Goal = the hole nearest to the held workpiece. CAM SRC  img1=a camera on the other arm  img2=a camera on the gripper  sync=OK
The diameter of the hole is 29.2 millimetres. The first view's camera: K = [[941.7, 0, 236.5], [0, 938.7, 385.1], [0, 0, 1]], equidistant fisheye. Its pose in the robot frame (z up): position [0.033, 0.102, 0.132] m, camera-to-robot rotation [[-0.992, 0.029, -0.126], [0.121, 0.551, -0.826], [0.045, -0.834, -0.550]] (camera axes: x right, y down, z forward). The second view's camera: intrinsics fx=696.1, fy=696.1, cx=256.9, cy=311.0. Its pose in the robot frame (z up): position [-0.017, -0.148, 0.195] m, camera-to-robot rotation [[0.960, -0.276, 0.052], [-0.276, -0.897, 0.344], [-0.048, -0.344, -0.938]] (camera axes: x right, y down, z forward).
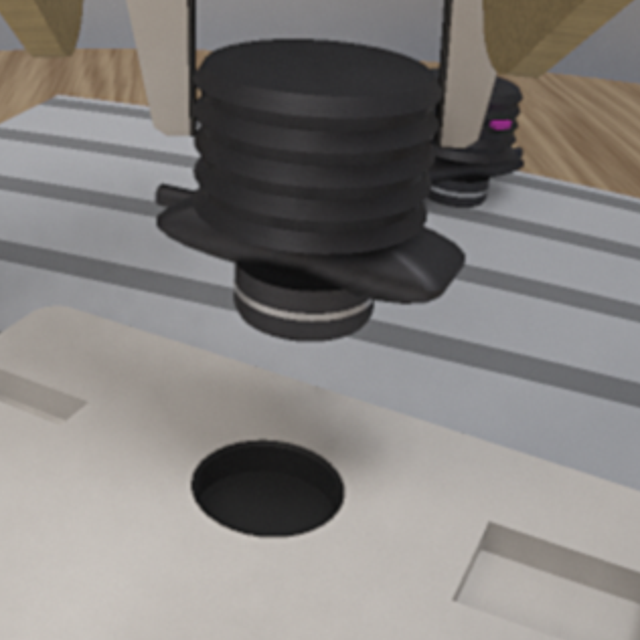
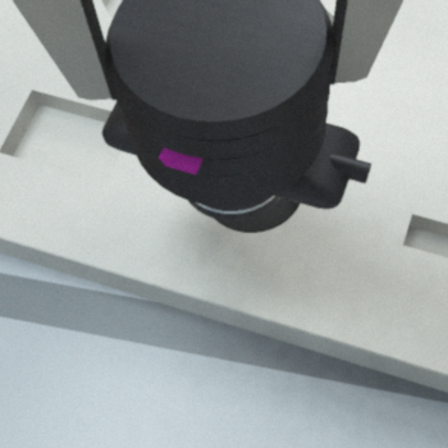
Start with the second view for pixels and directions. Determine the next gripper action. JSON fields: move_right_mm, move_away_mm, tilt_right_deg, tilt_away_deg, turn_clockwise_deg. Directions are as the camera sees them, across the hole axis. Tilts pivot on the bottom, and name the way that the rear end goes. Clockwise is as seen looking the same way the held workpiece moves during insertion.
{"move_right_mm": 4.6, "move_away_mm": 15.4, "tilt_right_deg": -1, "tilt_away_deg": -1, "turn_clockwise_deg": 0}
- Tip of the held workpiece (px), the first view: (303, 307)
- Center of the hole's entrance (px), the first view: (268, 485)
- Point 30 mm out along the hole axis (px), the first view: (278, 359)
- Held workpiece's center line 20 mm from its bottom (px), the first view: (309, 214)
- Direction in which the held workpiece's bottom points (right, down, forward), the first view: [-0.02, 0.83, 0.56]
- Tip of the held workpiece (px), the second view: (234, 175)
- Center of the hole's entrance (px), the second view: (252, 186)
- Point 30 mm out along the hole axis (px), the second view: (246, 127)
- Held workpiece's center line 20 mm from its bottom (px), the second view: (228, 126)
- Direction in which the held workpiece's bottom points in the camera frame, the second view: [0.03, 0.36, 0.93]
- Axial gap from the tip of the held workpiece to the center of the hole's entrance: 32.6 mm
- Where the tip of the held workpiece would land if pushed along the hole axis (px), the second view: (243, 233)
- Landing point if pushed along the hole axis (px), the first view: (290, 441)
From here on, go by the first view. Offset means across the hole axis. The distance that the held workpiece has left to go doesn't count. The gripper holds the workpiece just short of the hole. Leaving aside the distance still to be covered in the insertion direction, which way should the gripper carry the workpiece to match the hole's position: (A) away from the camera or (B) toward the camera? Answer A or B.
B
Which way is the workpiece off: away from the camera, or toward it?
away
